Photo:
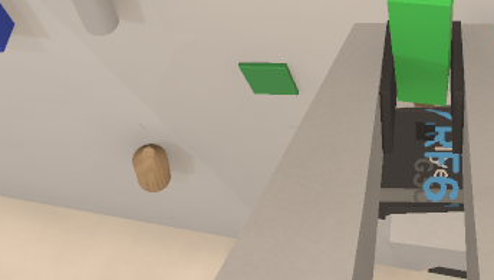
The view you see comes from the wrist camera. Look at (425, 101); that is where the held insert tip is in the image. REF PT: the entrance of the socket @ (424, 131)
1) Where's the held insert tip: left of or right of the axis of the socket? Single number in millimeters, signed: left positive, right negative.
0
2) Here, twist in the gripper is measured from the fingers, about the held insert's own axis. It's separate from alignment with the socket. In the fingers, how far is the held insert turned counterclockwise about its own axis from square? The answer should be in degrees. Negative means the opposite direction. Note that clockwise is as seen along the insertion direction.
-6
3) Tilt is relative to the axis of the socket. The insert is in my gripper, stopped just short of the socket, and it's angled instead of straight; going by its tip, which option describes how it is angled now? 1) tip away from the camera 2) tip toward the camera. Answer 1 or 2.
1
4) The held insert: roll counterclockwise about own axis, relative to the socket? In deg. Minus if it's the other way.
-5
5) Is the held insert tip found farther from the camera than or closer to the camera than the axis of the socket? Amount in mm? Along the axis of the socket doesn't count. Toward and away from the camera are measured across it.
Farther, 3 mm
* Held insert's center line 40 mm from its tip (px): (423, 18)
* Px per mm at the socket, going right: 3.7
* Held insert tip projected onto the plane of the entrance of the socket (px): (425, 120)
